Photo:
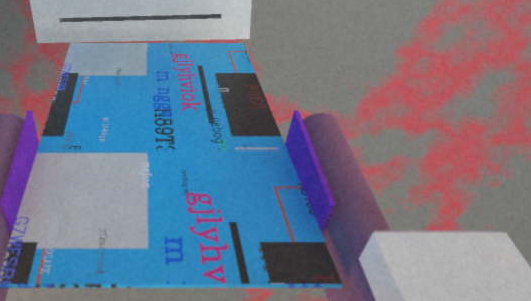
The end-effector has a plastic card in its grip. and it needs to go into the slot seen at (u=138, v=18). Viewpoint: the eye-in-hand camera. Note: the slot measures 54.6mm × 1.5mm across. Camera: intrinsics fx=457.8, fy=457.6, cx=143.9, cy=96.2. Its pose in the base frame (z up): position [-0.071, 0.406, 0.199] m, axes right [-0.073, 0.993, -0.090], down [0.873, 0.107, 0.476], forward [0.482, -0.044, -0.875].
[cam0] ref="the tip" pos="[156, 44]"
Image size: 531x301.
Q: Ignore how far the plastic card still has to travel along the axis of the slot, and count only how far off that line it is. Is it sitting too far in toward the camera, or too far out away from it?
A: Too far out away from it

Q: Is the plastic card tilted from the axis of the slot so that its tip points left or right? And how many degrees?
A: Left, 6 degrees

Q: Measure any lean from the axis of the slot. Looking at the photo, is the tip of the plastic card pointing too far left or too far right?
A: It's pointing too far left.

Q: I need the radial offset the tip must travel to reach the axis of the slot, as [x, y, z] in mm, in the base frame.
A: [-3.4, -7.2, 0.0]

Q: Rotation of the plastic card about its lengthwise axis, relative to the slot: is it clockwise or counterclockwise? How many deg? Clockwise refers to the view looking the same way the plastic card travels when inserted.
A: Clockwise, 3 degrees

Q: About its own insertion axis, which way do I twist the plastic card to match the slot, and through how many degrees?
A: Counterclockwise, through 3 degrees.

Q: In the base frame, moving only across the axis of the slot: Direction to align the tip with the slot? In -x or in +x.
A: -x

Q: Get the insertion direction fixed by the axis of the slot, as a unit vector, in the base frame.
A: [0.00, 0.00, -1.00]

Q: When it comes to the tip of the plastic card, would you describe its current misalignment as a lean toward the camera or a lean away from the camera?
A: Toward

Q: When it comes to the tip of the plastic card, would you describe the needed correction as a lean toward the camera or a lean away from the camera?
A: Away

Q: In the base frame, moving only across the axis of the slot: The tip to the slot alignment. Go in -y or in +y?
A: -y
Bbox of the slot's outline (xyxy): [61, 14, 218, 22]
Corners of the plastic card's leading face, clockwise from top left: [75, 42], [238, 42], [238, 45], [75, 45]
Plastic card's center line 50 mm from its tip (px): [161, 143]
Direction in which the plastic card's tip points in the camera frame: [0.00, -0.54, 0.84]
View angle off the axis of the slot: 20 degrees
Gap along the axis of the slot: 1.26 cm
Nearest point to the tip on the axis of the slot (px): [134, 31]
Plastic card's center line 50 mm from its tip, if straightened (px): [141, 129]
